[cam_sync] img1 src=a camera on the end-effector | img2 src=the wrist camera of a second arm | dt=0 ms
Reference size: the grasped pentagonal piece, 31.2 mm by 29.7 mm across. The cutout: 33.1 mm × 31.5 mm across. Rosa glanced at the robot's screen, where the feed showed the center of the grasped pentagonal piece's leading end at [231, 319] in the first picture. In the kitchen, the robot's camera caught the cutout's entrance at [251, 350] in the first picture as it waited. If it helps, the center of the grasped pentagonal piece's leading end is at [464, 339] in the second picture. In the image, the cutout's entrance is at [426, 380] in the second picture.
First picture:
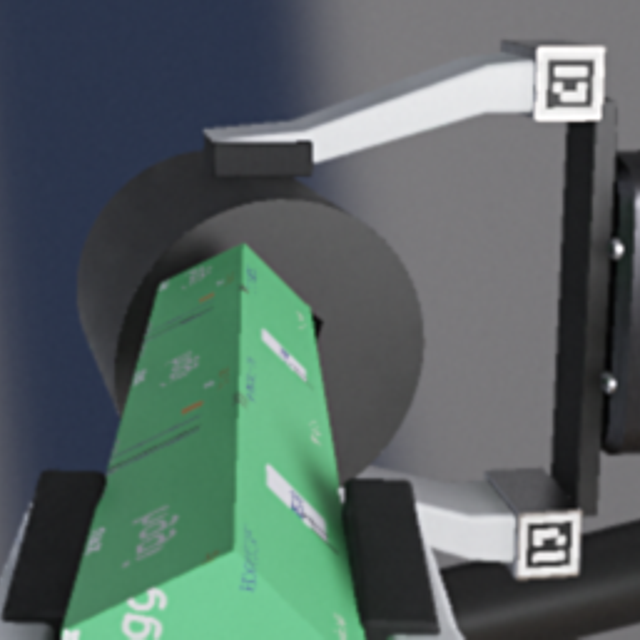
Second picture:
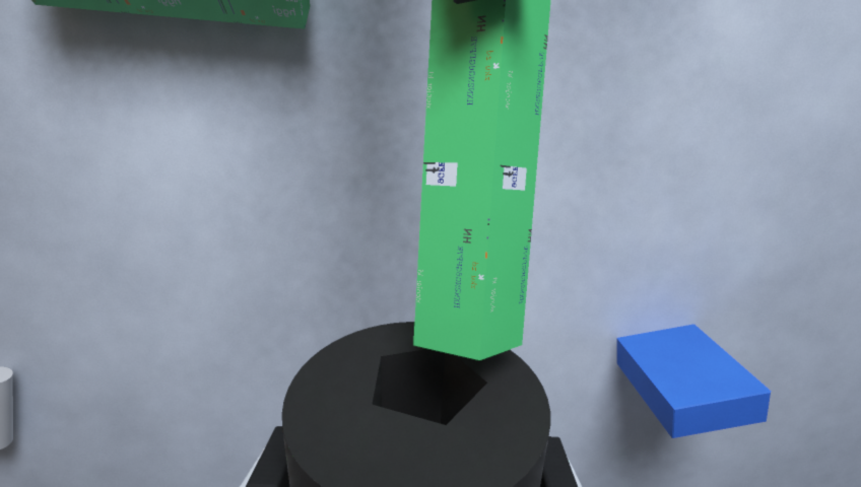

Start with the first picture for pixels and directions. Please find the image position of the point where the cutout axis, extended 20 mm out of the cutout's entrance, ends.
[280, 386]

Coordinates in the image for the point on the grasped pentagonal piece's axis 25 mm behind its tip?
[228, 362]

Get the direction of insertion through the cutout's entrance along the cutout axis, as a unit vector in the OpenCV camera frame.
[-0.25, -0.10, 0.96]

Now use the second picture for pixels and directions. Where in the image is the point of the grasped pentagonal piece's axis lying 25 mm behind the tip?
[470, 253]

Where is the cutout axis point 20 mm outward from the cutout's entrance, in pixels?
[428, 320]

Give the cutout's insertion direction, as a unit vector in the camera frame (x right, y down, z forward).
[-0.03, 0.92, 0.40]

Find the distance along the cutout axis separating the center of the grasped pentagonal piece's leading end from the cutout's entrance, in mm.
9.3

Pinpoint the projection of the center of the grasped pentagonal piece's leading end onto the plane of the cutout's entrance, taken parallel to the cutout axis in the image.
[462, 365]

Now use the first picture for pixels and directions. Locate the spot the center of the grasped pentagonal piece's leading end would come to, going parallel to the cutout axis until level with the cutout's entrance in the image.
[219, 305]

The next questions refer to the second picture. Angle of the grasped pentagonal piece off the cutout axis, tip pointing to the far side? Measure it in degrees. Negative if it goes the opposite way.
-17

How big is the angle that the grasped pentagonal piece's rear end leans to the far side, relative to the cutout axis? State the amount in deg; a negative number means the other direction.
17

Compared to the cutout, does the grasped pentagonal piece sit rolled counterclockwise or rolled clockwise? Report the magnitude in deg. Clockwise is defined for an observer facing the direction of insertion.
8° clockwise

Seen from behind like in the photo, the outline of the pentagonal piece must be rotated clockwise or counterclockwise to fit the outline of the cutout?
counterclockwise

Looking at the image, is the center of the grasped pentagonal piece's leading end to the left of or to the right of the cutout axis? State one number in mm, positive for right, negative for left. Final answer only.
10.3

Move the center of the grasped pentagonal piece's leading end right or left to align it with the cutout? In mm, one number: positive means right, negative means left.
-10.3

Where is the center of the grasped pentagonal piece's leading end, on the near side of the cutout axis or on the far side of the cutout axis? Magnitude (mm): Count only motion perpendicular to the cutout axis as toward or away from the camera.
7.9 mm to the far side

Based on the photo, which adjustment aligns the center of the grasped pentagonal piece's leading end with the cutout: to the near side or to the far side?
near side

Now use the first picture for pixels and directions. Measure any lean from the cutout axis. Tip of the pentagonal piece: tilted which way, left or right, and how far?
17° to the right
